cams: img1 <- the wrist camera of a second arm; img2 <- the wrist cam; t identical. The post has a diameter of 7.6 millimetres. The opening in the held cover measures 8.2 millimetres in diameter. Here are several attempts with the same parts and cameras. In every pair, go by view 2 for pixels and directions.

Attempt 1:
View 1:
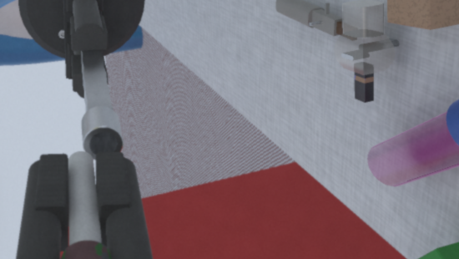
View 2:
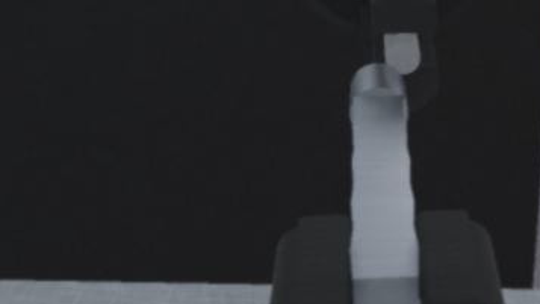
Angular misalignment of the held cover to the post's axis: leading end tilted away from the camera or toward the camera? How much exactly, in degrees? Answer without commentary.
0 degrees
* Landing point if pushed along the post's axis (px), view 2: [378, 87]

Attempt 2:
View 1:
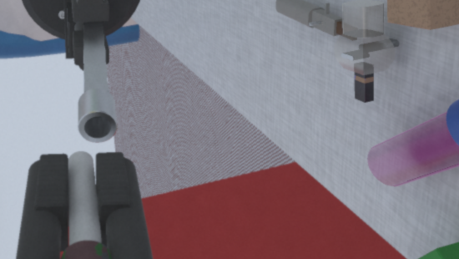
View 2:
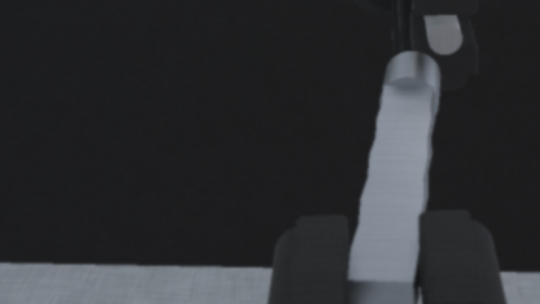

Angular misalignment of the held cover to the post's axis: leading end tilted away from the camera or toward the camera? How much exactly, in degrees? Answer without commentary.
Toward, 1 degree
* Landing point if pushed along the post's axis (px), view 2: [411, 63]

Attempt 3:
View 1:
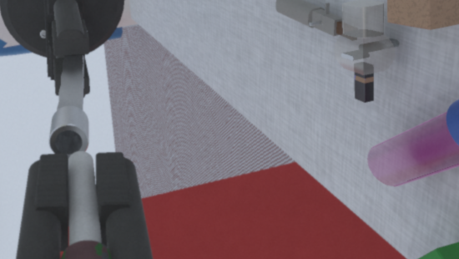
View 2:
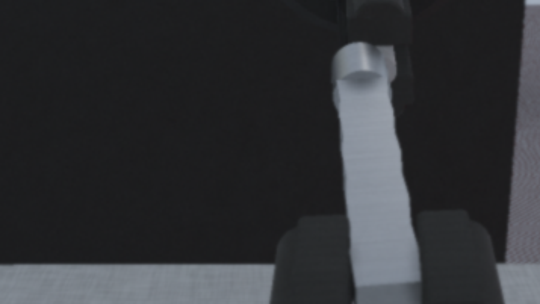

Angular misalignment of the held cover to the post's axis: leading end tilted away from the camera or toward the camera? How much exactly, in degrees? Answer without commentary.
Toward, 3 degrees
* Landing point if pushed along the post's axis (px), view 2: [358, 59]
